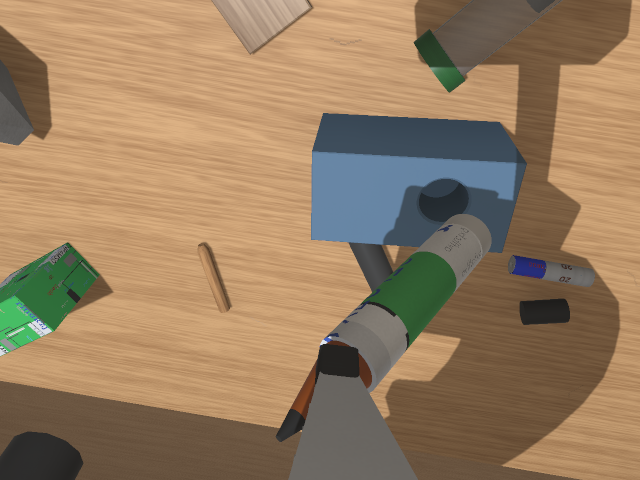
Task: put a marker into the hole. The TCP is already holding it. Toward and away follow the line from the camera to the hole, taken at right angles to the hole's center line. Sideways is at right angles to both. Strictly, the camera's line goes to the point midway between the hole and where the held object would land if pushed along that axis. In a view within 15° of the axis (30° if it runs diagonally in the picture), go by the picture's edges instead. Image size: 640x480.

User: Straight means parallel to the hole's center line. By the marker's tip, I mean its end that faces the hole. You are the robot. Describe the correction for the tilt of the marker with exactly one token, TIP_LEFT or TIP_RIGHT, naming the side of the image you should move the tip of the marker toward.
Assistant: TIP_LEFT
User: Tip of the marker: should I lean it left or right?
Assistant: Left.
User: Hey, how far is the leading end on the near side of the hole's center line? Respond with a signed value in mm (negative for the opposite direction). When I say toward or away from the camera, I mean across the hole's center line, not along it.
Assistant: -2.7
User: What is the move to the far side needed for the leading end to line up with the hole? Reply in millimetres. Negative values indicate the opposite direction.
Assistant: -2.7
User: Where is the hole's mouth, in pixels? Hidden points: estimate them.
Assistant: [443, 202]
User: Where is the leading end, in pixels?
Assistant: [468, 235]
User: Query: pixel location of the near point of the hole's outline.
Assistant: [437, 181]
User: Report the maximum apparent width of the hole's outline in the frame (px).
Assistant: 51 px
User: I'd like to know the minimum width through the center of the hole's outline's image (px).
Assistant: 42 px
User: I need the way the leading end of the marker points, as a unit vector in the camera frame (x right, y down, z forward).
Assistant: [0.61, -0.45, 0.65]
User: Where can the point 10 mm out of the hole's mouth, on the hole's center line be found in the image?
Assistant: [446, 213]
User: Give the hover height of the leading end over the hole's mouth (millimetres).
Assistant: 24.5 mm
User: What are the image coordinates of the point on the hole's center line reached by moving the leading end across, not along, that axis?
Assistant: [451, 233]
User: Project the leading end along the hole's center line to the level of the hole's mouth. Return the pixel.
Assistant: [458, 203]
